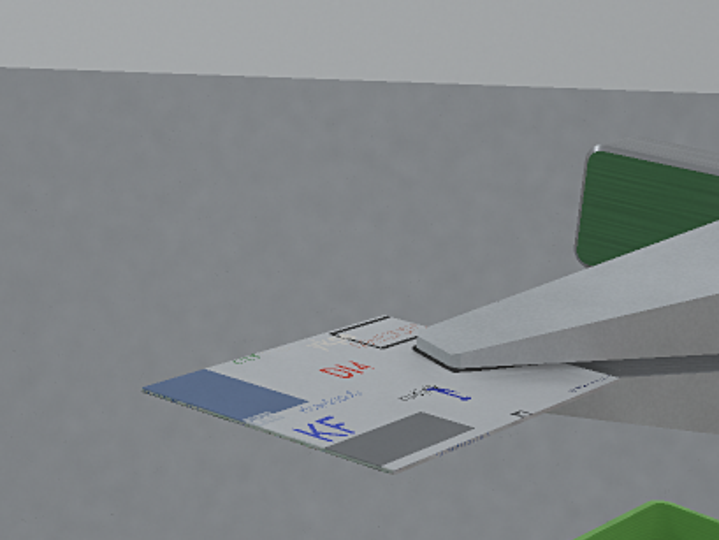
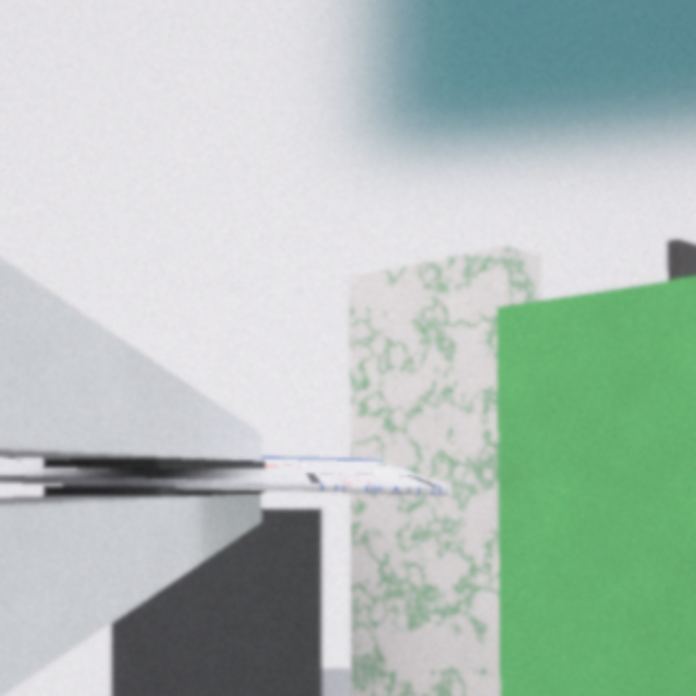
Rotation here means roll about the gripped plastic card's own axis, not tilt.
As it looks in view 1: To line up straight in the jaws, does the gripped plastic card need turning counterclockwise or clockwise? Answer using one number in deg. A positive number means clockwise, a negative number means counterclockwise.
1.6
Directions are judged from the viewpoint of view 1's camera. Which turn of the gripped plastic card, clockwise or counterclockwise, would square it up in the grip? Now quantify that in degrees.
Clockwise, 1.6 degrees
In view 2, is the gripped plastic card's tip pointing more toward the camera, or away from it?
Away
